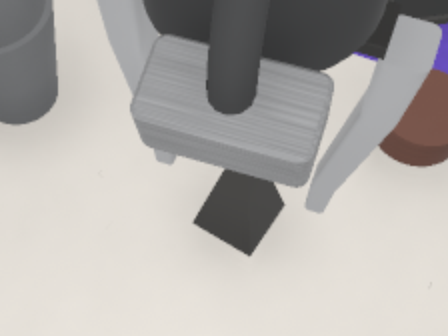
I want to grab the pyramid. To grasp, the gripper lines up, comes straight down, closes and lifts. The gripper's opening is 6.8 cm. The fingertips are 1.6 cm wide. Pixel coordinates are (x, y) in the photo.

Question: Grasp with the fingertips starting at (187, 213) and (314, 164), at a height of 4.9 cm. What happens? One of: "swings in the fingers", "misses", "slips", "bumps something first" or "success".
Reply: slips
